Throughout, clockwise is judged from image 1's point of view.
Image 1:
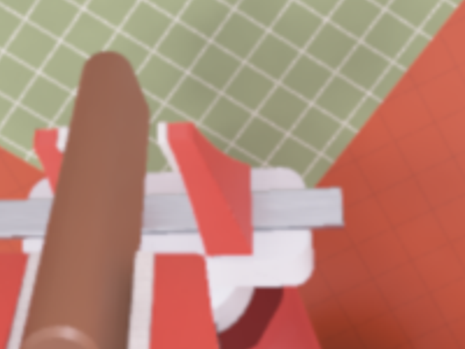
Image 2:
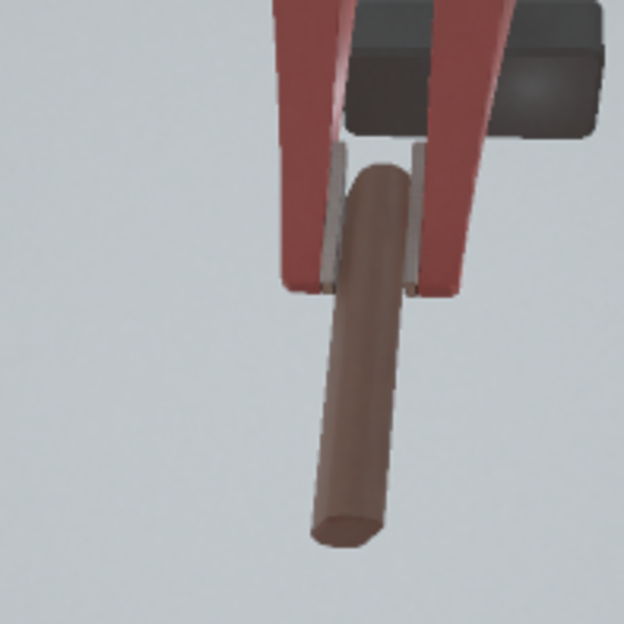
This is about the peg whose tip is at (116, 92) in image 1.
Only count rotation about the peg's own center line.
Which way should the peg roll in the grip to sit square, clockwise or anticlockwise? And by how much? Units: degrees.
20 degrees clockwise
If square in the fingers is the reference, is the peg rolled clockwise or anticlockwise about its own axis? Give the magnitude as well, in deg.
20 degrees anticlockwise
